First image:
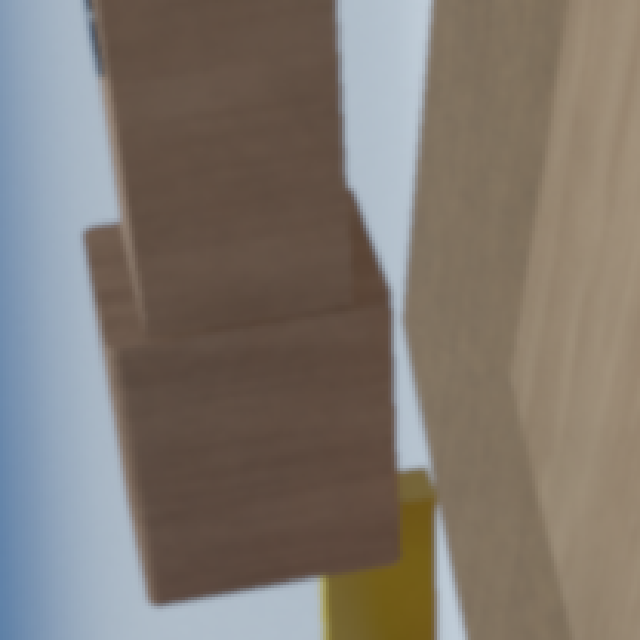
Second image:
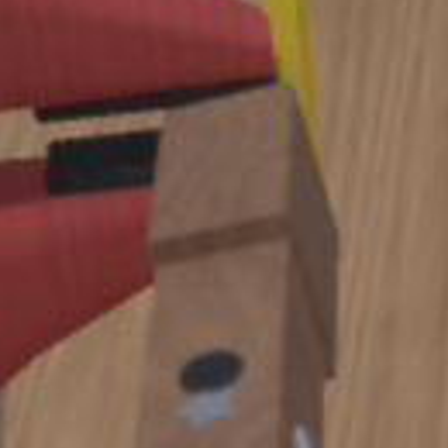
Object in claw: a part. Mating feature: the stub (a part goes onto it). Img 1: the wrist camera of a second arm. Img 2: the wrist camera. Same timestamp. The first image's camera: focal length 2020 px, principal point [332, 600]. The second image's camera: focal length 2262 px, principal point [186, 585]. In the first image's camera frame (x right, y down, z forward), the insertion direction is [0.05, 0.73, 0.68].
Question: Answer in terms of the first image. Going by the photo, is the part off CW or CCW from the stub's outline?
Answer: It's off 2° CCW.
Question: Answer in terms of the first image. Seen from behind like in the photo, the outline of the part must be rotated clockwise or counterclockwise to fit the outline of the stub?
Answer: clockwise
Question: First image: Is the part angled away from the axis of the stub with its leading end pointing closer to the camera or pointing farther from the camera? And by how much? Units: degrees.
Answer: Farther, 3 degrees
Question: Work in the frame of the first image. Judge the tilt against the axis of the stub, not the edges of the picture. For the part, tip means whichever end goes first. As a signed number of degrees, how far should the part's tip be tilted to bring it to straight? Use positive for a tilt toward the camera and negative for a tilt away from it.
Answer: +3°
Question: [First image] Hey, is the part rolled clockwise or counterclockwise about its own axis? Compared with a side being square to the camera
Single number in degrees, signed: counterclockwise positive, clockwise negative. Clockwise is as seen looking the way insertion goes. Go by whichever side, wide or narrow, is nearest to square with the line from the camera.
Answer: 6
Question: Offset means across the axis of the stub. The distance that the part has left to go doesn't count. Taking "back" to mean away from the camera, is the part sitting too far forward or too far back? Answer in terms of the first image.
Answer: too far forward
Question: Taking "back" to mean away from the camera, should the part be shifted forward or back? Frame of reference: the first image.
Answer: back
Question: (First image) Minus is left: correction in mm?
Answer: 6 mm
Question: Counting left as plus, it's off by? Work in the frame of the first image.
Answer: 6 mm
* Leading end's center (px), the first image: [260, 526]
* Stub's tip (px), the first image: [373, 489]
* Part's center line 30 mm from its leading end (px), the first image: [210, 32]
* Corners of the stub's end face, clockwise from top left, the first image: [310, 482], [427, 465], [437, 496], [319, 514]
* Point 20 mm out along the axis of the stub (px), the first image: [360, 174]
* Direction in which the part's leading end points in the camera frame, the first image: [0.05, 0.69, 0.73]
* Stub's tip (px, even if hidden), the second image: [303, 241]
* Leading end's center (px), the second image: [252, 176]
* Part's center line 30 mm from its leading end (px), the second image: [233, 424]
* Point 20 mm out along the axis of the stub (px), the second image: [315, 400]
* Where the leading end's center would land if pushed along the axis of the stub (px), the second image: [252, 172]
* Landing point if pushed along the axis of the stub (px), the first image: [261, 533]
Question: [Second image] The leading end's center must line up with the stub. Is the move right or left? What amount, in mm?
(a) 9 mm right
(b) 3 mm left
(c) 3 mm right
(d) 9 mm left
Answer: c
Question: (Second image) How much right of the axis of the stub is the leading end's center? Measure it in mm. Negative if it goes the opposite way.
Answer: -3
